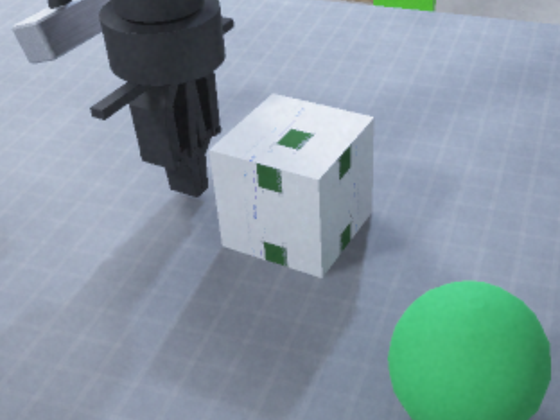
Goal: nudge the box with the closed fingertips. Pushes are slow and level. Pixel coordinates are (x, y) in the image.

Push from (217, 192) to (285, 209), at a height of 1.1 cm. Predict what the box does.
It slides along with almost no turn.
